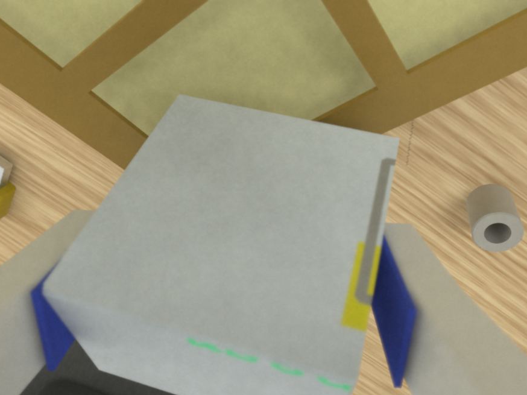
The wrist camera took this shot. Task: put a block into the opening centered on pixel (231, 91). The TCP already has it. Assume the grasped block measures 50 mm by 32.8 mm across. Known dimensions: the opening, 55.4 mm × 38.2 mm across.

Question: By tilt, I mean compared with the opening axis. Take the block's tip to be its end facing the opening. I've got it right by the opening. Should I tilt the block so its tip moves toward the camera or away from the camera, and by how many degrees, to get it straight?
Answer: Tip toward the camera, 2.2°
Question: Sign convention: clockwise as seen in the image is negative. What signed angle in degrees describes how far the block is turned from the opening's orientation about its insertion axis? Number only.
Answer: -36.5
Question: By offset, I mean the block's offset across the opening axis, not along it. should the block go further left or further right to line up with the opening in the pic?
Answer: further left
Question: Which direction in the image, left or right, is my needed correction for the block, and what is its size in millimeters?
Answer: Left, 13 mm
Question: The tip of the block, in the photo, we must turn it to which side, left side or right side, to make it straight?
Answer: left
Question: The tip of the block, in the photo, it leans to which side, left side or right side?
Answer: right
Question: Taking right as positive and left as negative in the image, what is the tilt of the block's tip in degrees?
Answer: 16.0°
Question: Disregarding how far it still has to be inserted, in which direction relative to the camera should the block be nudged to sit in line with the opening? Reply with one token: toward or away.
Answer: toward
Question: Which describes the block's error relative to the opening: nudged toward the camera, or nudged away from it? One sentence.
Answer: It's nudged away from the camera.
